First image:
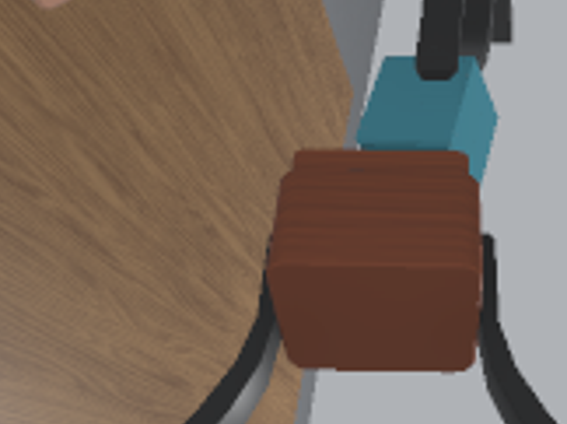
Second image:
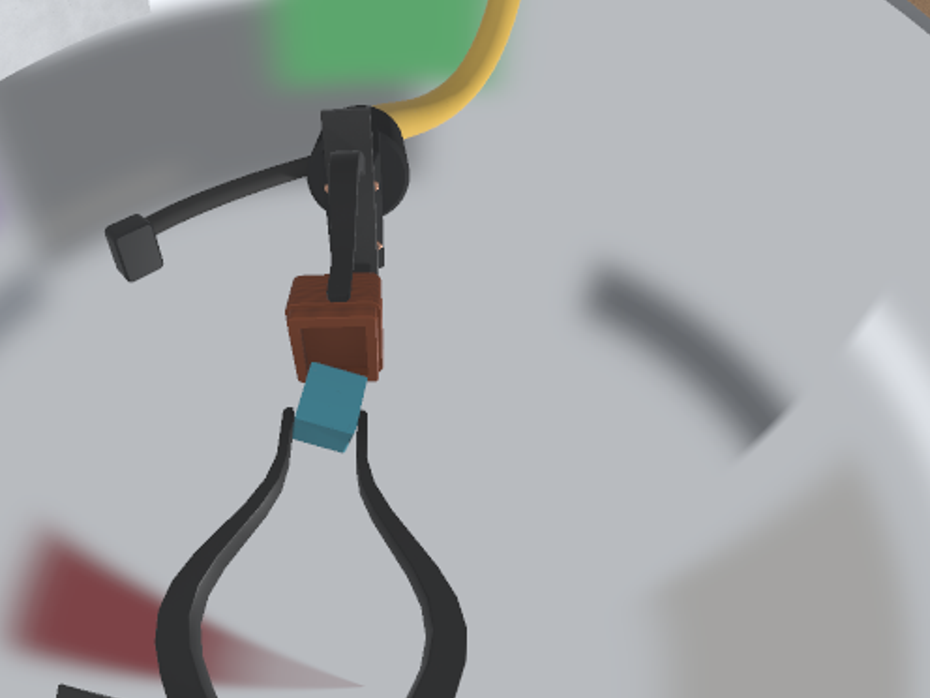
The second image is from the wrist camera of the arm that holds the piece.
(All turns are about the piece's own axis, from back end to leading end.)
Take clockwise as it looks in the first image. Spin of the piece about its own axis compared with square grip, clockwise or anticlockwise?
anticlockwise

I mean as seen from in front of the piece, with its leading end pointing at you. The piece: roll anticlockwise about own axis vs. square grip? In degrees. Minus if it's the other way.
9.8

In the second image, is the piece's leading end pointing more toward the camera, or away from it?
away
